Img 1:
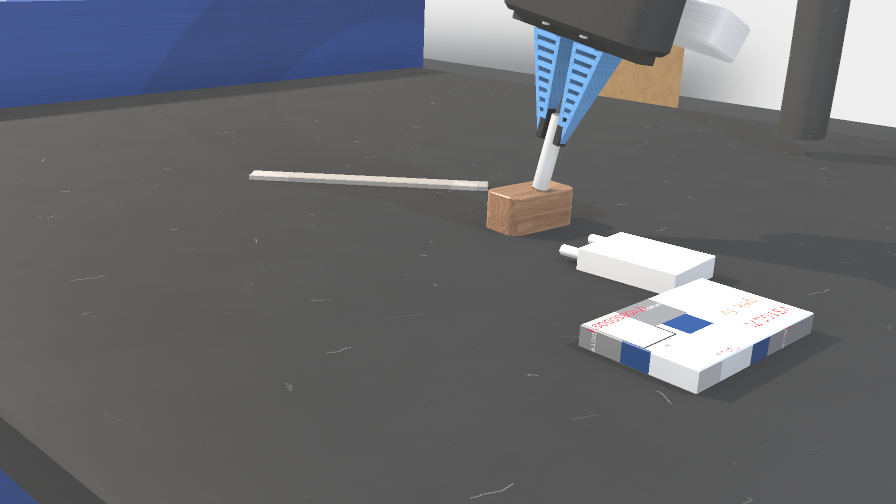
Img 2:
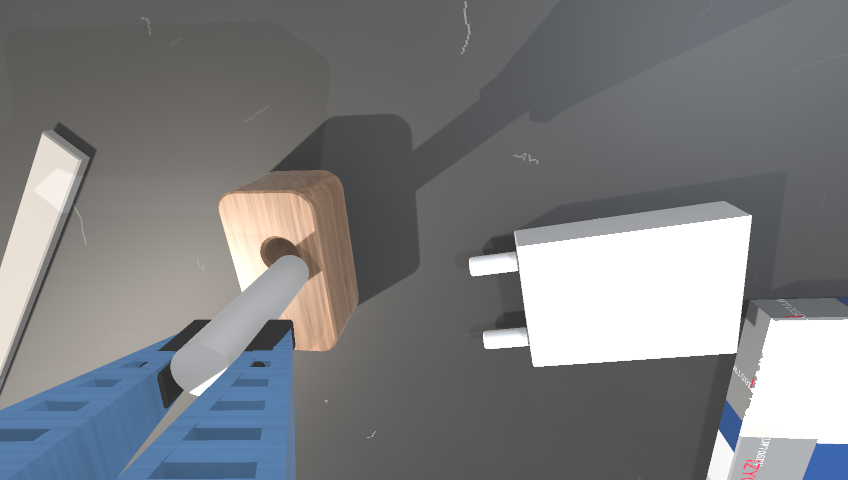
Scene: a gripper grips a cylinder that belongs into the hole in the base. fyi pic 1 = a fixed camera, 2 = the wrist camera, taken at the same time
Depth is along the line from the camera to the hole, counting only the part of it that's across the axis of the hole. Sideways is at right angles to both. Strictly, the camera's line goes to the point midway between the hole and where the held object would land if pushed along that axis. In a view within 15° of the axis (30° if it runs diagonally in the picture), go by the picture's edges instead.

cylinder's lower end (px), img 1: (540, 187)
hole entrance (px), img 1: (541, 187)
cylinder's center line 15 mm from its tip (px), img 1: (546, 166)
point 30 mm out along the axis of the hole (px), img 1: (544, 142)
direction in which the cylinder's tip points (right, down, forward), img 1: [-0.23, 0.91, 0.35]
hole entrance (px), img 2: (280, 255)
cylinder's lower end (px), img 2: (291, 271)
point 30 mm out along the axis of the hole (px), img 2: (217, 312)
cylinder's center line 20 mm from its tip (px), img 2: (265, 300)
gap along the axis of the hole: 1.2 mm
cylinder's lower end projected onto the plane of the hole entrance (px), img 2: (293, 269)
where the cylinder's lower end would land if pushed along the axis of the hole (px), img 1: (539, 189)

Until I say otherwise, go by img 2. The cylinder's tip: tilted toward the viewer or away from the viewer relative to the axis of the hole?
away
